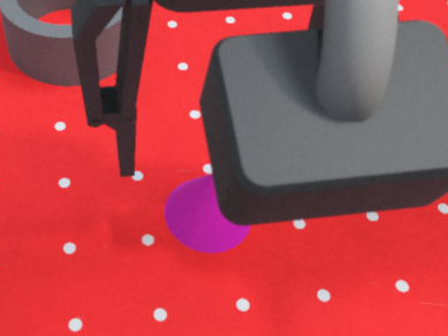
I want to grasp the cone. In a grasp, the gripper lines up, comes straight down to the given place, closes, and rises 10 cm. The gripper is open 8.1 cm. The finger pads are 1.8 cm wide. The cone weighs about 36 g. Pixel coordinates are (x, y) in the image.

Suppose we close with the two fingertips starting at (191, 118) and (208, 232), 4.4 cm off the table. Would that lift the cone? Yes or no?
No
